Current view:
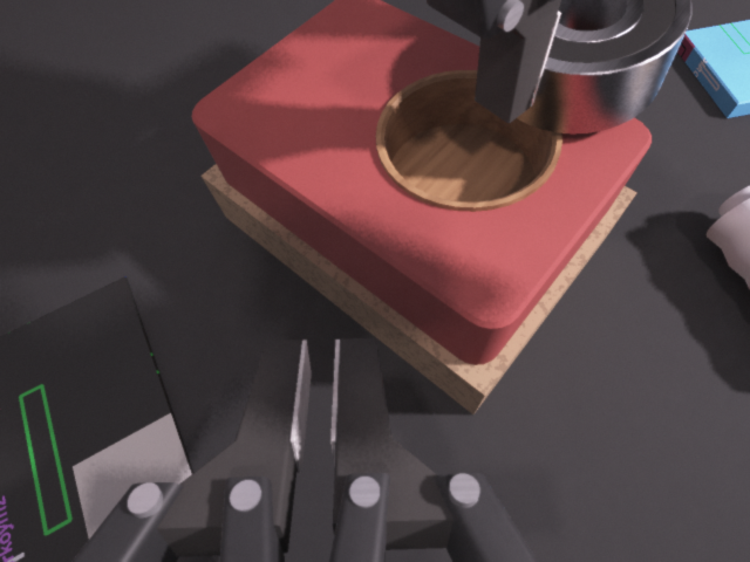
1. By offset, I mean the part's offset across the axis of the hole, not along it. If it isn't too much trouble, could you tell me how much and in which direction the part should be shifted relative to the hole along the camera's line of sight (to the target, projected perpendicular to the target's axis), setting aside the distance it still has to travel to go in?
24.9 mm toward the camera
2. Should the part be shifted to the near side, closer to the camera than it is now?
Yes
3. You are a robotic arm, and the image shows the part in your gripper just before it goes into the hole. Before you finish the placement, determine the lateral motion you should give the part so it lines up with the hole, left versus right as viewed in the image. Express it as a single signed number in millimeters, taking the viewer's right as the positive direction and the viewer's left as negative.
-22.3 mm
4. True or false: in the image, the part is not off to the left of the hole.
True
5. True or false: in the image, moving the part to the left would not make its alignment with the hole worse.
True
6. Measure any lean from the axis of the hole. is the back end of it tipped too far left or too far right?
left
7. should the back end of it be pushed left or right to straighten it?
right
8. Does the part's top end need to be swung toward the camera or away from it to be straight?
The top end needs to be swung away from the camera.
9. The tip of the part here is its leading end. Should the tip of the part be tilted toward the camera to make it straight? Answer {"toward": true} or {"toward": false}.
{"toward": true}
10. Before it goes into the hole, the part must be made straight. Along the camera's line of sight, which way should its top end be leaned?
Away from the camera
